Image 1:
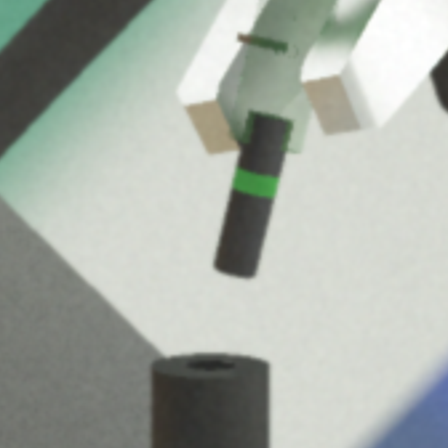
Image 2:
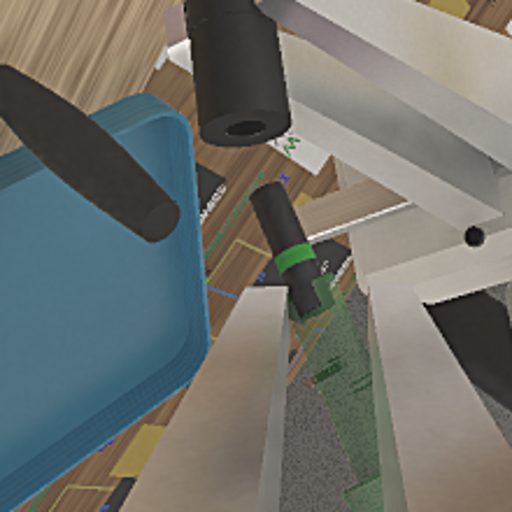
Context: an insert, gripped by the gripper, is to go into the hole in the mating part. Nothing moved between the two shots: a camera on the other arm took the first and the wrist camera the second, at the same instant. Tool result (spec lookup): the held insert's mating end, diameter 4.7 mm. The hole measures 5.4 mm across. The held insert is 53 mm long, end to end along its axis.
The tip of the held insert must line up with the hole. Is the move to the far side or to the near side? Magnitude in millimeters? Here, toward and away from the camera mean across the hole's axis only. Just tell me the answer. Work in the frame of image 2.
far side, 2 mm
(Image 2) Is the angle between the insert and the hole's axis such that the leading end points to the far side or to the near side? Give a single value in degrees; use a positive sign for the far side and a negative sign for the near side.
1.4
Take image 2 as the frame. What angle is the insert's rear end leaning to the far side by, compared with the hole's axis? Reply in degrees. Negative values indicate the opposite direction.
-1.4
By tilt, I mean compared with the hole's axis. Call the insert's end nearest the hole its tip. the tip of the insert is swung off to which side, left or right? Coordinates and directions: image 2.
left
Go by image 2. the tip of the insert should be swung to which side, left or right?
right
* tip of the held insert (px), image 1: (234, 271)
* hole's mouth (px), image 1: (210, 364)
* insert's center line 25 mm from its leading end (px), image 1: (291, 31)
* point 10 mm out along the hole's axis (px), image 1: (210, 269)
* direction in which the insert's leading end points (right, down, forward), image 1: [-0.22, 0.95, 0.23]
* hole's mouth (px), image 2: (246, 129)
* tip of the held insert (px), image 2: (265, 190)
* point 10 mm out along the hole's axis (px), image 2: (255, 200)
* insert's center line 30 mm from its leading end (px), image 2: (365, 420)
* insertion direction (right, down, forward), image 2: [-0.17, -0.88, 0.45]
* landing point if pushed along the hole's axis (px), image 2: (256, 121)
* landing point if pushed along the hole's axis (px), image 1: (233, 362)
